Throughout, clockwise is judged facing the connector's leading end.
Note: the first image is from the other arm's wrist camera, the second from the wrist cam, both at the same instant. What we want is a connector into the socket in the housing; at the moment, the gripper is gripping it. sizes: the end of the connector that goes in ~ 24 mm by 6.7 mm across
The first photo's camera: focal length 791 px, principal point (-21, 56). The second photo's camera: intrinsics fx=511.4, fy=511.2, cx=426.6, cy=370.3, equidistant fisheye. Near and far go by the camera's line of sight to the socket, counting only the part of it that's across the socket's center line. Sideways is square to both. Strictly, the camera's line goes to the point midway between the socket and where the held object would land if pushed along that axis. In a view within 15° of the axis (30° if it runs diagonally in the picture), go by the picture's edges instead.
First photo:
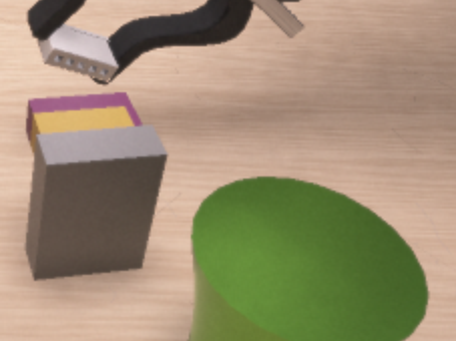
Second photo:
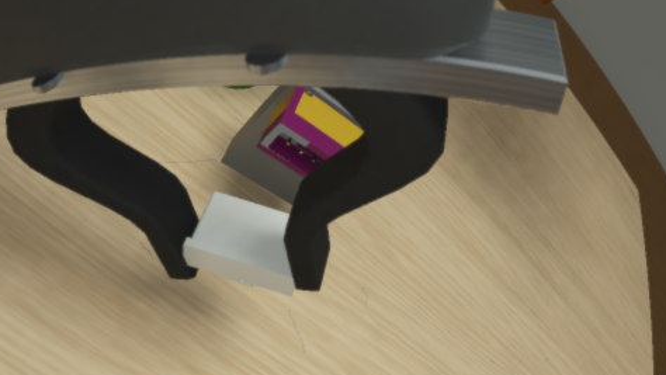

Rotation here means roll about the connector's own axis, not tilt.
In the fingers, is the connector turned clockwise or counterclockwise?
counterclockwise
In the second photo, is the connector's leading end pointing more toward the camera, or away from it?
away
